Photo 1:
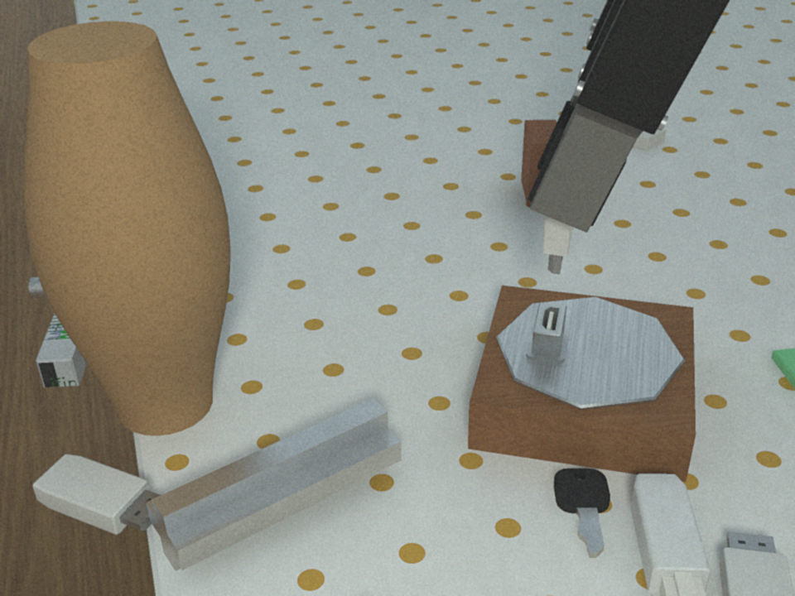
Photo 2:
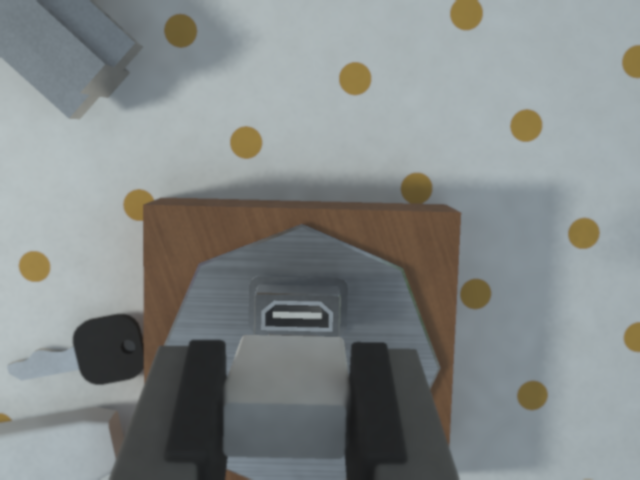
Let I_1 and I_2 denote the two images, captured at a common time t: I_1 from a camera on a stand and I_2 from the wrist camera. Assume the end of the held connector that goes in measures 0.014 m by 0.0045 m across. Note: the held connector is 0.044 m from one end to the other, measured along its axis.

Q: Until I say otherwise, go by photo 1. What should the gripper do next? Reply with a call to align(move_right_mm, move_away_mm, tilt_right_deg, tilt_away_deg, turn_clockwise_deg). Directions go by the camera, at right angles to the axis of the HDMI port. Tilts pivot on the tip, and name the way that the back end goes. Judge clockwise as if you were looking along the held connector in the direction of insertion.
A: align(-0.2, 0.1, 0, 0, 0)
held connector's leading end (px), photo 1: (555, 263)
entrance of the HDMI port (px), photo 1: (550, 318)
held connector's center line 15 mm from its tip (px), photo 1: (558, 227)
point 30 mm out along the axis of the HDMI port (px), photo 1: (556, 249)
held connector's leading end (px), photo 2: (293, 345)
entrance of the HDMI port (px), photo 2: (297, 316)
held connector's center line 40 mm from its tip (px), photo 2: (285, 419)
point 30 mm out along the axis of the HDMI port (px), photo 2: (293, 352)
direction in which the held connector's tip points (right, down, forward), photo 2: [0.00, -0.14, 0.99]
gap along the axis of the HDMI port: 24.2 mm
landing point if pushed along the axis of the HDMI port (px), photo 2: (296, 316)
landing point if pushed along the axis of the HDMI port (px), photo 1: (550, 318)
